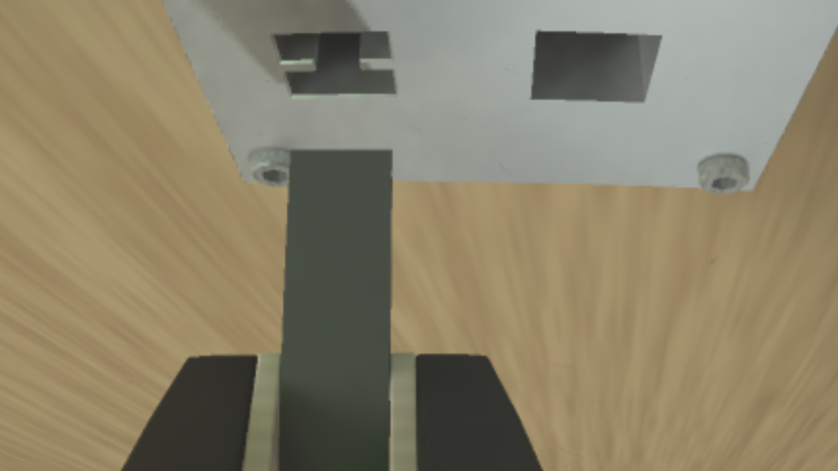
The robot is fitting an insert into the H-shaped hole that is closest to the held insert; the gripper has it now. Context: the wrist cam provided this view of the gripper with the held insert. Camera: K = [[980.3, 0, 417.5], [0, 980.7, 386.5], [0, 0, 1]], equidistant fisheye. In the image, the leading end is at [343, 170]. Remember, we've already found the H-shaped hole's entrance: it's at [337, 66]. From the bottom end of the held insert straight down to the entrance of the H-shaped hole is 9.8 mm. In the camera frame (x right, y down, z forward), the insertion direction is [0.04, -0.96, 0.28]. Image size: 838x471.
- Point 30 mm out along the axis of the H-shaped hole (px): [314, 343]
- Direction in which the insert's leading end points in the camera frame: [0.00, -0.98, 0.21]
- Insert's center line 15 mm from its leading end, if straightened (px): [333, 307]
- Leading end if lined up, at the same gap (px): [329, 148]
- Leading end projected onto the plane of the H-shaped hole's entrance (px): [349, 90]
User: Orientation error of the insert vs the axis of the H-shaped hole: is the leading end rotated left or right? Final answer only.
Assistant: Left
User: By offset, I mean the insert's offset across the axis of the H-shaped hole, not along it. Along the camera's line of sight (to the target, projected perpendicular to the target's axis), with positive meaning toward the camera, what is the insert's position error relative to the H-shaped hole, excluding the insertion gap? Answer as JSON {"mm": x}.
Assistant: {"mm": -4.3}
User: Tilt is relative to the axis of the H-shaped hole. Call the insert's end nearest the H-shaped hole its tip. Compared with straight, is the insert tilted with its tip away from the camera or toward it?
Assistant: It's tilted with its tip toward the camera.
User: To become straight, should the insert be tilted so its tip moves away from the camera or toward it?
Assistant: It should be tilted so its tip moves away from the camera.
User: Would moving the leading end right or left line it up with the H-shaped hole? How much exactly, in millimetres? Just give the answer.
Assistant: 1.6 mm left
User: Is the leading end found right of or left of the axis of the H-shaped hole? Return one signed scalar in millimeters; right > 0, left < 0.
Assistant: 1.6
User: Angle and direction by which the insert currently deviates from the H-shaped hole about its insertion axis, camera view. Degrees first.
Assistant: 5° clockwise
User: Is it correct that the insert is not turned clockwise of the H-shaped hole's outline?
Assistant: No
